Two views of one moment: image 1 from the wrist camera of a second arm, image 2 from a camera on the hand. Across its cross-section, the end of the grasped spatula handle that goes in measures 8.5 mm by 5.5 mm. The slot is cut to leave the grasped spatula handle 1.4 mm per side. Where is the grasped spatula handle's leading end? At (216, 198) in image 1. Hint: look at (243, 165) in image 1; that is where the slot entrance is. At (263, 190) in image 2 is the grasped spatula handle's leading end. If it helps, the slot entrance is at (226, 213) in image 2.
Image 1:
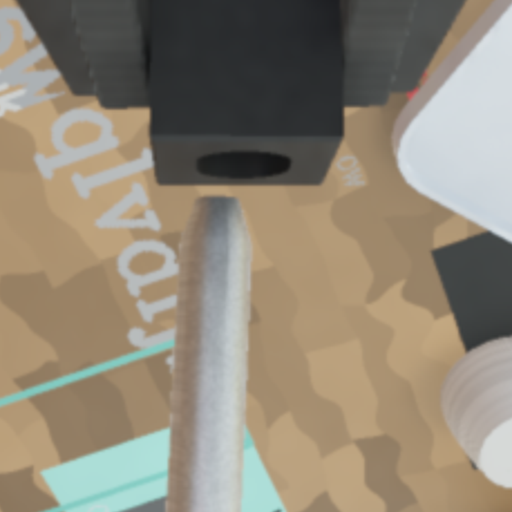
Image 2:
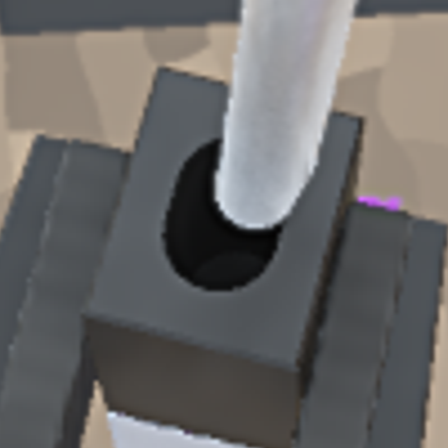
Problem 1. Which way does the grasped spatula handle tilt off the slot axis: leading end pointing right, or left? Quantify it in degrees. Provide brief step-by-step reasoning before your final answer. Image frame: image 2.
Leading end at (263, 190)
30 mm back along its center line: (294, 33)
If it were straight, that would be at (264, 62)
The difference has a component of 28.4 px right
At about 16.17 px/mm, that's 28.4 / 16.17 = 1.8 mm
Its back end leans asin(1.8 / 30) = 3° that way, so its leading end points left
So: 3 degrees left

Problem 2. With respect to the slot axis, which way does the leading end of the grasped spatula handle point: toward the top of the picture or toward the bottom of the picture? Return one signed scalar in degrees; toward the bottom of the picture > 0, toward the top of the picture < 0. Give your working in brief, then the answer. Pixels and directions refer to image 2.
Leading end at (263, 190)
30 mm back along its center line: (294, 33)
If it were straight, that would be at (264, 62)
The difference has a component of 30.6 px toward the top of the picture
At about 15.59 px/mm, that's 30.6 / 15.59 = 2.0 mm
Its back end leans asin(2.0 / 30) = 4° that way, so its leading end points toward the bottom of the picture
So: +4

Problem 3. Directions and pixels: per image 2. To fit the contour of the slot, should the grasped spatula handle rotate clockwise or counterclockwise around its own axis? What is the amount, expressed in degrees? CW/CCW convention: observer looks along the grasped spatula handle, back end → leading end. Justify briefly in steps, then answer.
Across its leading end, its midline runs from (243, 179) to (282, 202)
Matched to the slot, that would run from (240, 184) to (285, 196)
So it's rolled about 16° clockwise
So: 16 degrees counterclockwise
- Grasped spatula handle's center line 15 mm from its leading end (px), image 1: (209, 373)
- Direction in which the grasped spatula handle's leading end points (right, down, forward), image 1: [0.04, -0.97, 0.24]
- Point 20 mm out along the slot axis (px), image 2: (223, 135)
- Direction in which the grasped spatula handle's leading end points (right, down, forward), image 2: [-0.13, 0.52, 0.85]
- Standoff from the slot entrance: 2.7 mm
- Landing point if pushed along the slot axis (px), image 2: (263, 200)
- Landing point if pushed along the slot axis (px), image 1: (216, 169)

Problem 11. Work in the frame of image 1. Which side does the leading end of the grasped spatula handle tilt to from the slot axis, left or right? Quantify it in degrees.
2 degrees right

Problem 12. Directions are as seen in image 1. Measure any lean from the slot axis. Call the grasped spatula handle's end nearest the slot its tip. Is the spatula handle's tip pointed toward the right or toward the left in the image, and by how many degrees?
Toward the right, 2°

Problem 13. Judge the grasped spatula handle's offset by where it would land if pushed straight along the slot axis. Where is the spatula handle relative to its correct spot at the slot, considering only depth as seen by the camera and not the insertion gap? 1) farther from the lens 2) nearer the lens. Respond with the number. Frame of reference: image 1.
1

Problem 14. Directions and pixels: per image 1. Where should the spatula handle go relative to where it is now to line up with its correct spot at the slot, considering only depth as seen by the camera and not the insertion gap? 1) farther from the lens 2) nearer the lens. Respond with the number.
2
